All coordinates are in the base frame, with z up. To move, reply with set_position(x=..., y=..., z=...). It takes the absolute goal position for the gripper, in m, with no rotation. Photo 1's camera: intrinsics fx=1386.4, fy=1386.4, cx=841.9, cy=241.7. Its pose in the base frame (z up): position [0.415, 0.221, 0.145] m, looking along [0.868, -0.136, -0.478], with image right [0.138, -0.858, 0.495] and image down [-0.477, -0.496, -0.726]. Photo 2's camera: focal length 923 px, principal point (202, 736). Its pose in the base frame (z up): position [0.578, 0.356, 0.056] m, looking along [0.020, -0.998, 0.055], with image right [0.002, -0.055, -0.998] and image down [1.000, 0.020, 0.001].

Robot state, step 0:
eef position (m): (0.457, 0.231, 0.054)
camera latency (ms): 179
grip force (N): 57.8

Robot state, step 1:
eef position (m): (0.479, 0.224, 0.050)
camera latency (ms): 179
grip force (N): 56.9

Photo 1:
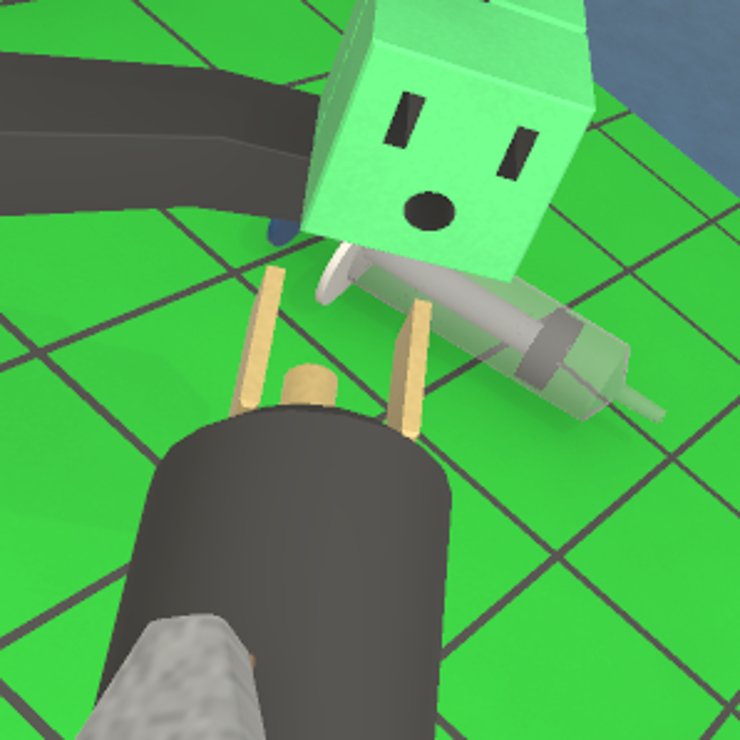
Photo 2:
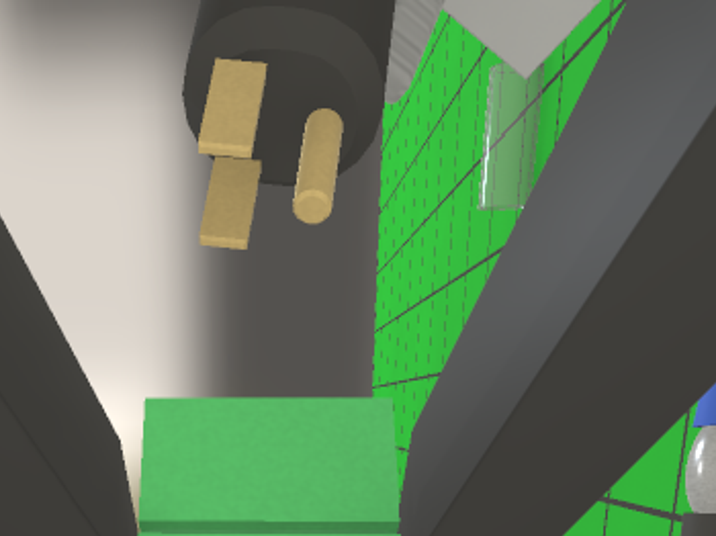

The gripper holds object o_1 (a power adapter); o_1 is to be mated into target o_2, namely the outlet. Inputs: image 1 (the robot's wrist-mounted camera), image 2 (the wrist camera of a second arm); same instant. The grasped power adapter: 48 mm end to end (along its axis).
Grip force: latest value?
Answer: 56.9 N

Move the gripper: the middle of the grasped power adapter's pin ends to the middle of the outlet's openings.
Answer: set_position(x=0.512, y=0.226, z=0.050)

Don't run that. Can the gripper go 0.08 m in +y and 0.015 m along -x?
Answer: set_position(x=0.464, y=0.304, z=0.050)

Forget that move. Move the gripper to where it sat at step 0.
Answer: set_position(x=0.457, y=0.231, z=0.054)
